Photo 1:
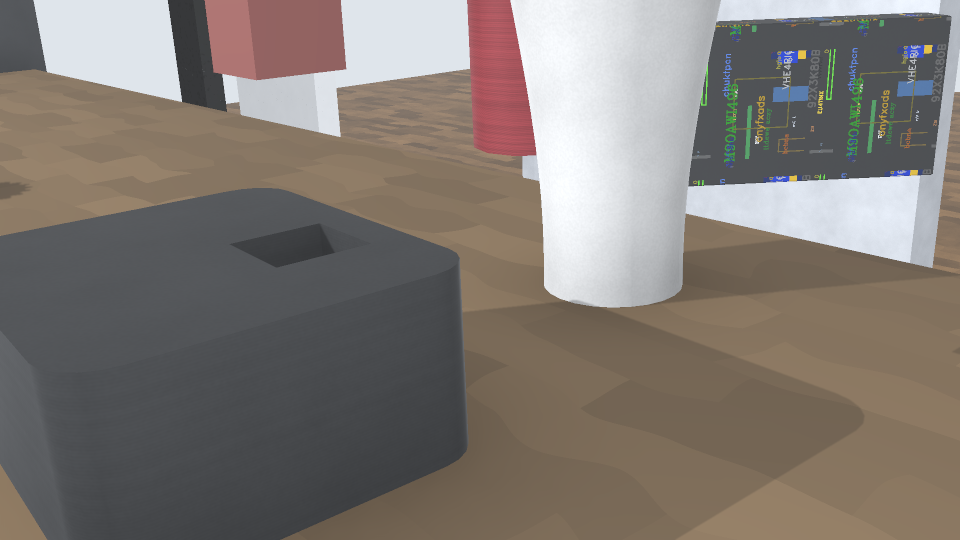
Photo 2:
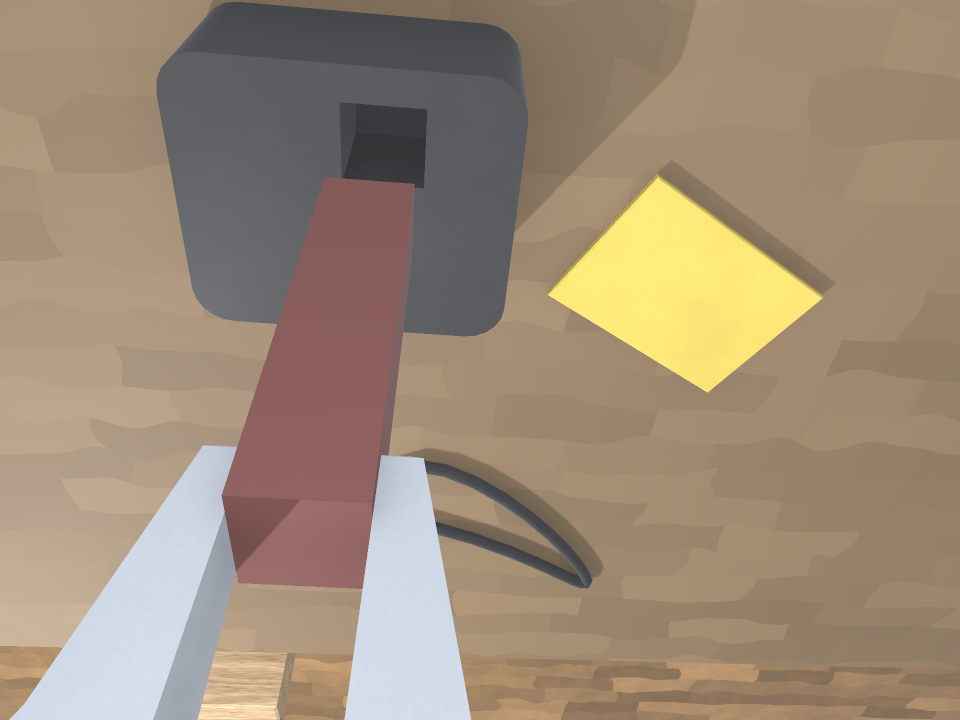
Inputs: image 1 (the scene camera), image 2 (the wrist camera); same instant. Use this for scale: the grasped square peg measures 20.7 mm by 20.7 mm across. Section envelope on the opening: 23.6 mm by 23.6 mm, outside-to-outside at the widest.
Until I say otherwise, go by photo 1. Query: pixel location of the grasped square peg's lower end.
(279,70)
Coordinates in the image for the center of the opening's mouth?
(299,243)
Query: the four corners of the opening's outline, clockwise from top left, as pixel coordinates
(229,244), (319,223), (371,243), (276,267)
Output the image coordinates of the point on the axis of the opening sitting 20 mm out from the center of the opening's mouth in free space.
(290,157)
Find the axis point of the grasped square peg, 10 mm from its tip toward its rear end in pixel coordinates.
(274,22)
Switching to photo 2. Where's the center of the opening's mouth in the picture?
(383,146)
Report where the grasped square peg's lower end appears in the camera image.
(370,219)
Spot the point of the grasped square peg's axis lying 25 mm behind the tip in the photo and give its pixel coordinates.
(357,277)
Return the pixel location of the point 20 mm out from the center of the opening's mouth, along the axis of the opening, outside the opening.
(375,180)
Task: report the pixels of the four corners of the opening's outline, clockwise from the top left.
(339,102), (427,109), (423,188), (341,182)
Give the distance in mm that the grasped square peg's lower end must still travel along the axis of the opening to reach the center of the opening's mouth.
39.0 mm
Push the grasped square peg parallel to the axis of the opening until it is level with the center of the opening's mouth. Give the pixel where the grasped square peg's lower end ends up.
(385,149)
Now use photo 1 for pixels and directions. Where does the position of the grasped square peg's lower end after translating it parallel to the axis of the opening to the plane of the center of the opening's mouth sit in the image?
(298,244)
